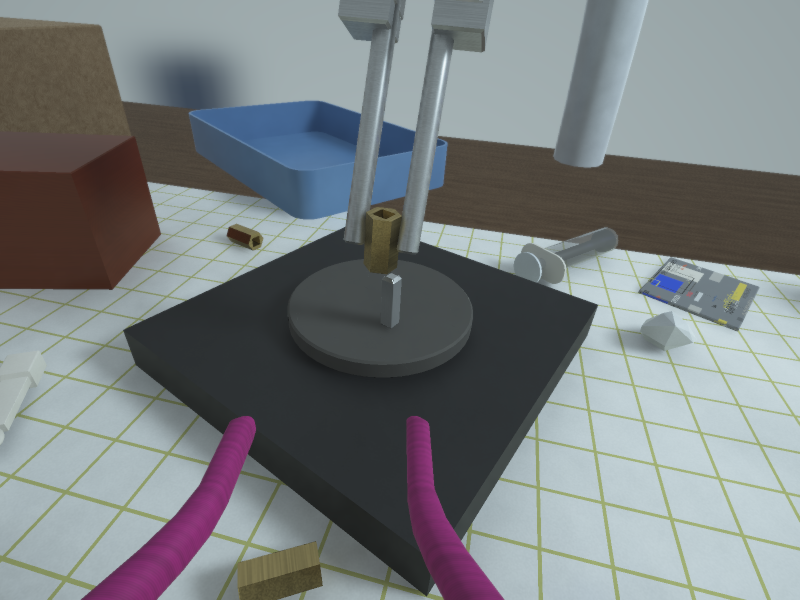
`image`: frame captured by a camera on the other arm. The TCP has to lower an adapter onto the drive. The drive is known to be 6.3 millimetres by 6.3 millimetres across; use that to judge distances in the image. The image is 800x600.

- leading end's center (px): [380, 266]
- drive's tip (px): [391, 276]
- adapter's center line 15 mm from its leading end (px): [382, 233]
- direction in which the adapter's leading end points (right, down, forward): [-0.09, 0.82, 0.56]
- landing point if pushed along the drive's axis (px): [379, 276]
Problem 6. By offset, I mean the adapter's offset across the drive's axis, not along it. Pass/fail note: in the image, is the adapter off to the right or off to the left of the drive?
Off to the left
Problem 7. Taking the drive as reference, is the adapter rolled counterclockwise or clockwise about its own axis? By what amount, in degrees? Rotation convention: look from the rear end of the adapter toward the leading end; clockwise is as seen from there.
counterclockwise, 2°
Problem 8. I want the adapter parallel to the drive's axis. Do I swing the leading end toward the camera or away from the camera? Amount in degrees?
toward, 1°
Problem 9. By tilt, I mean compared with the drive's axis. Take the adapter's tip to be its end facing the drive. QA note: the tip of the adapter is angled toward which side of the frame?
Left
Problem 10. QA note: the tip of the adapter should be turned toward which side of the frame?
Right
